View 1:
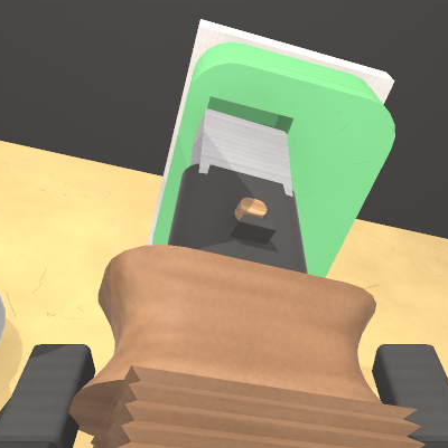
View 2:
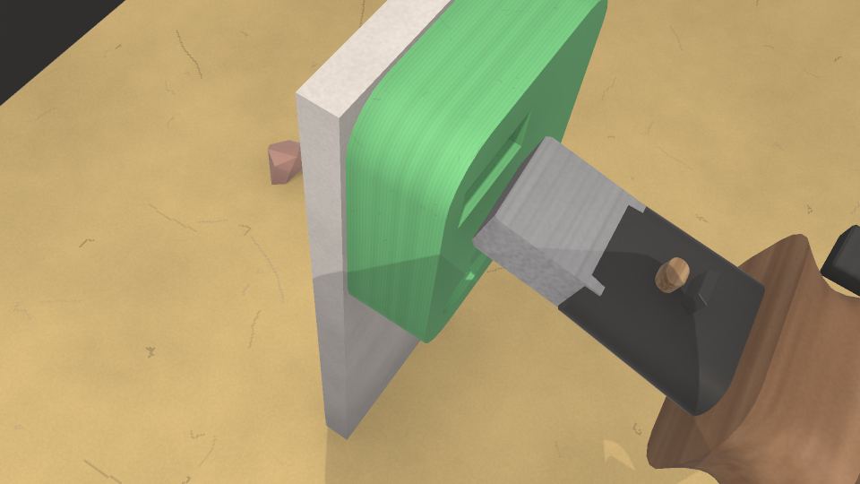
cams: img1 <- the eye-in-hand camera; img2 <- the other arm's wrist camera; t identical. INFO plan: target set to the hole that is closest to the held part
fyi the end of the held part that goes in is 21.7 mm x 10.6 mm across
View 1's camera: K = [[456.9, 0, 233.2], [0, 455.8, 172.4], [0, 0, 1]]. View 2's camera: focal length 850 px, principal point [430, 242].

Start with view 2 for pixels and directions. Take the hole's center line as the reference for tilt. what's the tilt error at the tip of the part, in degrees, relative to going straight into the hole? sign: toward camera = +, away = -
+14.7°
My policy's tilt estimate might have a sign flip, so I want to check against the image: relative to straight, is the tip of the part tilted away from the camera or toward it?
The tip is tilted toward the camera.
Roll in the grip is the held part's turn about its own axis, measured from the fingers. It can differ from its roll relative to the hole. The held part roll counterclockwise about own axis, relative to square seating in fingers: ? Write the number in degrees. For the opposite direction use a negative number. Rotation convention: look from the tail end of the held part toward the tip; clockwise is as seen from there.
-20.0
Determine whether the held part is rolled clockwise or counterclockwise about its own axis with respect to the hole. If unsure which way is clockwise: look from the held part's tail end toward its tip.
Clockwise
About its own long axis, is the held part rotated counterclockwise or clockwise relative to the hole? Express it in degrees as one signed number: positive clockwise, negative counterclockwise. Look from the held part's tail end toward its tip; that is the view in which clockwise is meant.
4.5
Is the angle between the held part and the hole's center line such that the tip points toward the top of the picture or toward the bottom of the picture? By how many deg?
Up, 6.0 degrees
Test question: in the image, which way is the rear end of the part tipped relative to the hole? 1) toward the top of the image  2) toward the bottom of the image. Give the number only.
2
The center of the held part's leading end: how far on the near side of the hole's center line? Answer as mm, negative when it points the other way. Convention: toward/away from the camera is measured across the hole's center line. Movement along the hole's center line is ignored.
0.3
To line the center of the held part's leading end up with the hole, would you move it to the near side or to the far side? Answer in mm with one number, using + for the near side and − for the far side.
-0.3
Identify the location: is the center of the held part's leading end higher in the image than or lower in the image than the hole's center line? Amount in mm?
Lower, 1.8 mm
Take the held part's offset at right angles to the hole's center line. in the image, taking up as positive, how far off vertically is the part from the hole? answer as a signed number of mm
-1.8 mm
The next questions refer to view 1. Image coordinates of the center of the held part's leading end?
[239, 134]
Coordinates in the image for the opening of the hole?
[246, 127]
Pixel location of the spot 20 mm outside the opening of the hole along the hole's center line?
[248, 163]
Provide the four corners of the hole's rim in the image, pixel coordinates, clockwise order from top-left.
[210, 96], [293, 118], [279, 155], [199, 135]
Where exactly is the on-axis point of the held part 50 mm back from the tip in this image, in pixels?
[236, 315]
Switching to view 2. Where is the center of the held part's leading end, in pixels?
[508, 187]
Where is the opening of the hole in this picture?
[495, 168]
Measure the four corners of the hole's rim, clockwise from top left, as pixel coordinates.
[532, 107], [521, 146], [457, 229], [465, 193]
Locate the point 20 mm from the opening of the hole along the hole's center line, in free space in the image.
[593, 225]
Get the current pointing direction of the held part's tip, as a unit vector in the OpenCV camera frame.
[-0.81, -0.59, -0.04]
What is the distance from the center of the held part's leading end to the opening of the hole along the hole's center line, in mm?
4.0 mm
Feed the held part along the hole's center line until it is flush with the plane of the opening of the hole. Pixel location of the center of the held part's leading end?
[489, 176]
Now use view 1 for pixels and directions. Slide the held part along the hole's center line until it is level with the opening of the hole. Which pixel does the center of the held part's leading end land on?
[239, 127]
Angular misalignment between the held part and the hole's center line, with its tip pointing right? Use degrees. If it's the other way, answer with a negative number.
1.9
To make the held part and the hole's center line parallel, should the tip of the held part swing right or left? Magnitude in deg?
Left, 1.9 degrees
